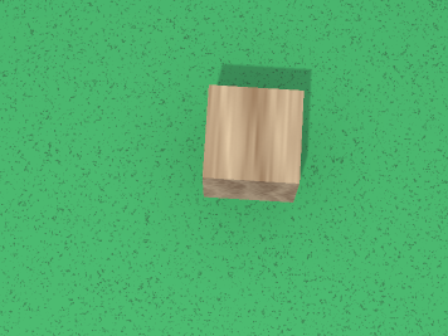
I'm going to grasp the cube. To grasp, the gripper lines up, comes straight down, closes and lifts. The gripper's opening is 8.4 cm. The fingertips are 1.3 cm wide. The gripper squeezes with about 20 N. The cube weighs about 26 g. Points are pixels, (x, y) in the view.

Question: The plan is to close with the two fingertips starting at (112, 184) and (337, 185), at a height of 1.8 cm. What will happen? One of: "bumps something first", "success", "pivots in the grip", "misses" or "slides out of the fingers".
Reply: success
